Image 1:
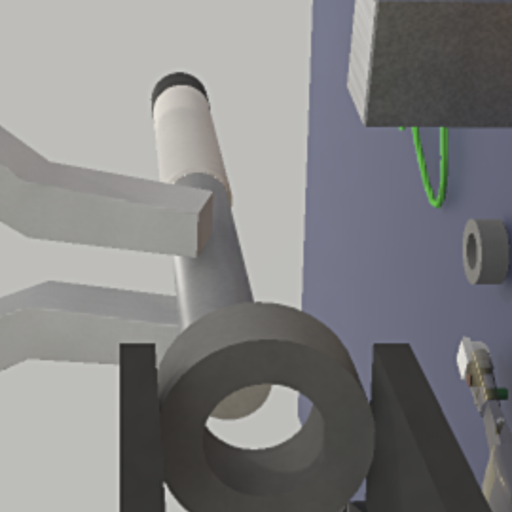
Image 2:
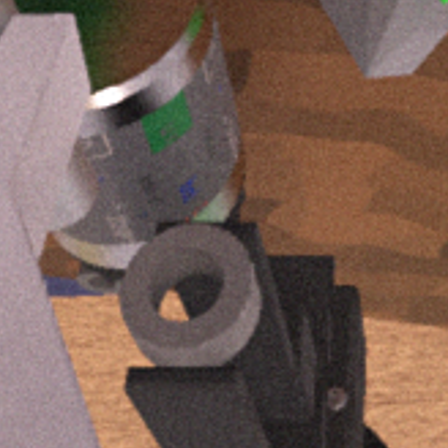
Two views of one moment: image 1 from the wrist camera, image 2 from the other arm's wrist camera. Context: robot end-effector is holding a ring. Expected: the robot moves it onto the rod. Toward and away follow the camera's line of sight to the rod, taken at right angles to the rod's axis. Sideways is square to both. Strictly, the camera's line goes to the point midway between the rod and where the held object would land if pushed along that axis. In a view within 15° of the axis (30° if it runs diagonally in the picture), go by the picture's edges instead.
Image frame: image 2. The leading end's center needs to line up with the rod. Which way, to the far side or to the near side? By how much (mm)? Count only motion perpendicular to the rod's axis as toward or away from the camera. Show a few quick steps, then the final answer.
Image 2: leading end at x=186, y=283, rod at x=58, y=193
Image 1: leading end at x=255, y=396, rod at x=229, y=380
Let g be the gap along the axis, d the offset away from image 2's camera, and s the offset to the right in image 2
s ≈ 9.7 mm
In image 2 it looks 21.0 mm out along the axis: 0.58 g - 0.82 d + 0.05 s = 21.0
In image 1 it looks 1.9 mm out along the axis: 0.45 g + 0.62 d - 0.64 s = 1.9
Solving: g = 26.6 mm, d = -6.2 mm
Answer: Far side, 6.2 mm
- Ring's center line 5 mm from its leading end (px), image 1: x=260, y=421
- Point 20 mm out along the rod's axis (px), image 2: x=97, y=264
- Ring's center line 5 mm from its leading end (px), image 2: x=192, y=298
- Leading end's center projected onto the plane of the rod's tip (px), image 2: x=148, y=192
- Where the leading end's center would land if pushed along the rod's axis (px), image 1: x=232, y=288
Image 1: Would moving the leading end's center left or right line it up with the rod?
Left
